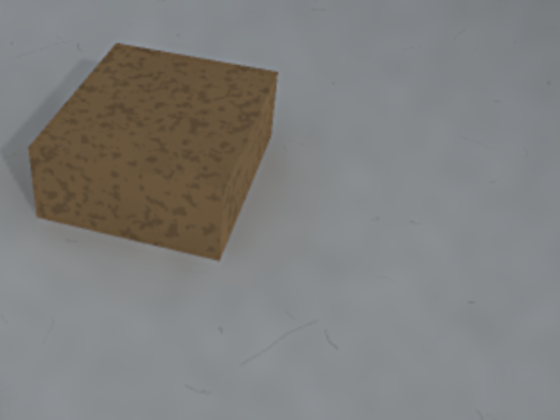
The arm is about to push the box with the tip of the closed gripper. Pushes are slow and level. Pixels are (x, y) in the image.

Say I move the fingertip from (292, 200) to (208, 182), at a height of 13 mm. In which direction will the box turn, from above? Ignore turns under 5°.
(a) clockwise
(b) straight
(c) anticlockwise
a
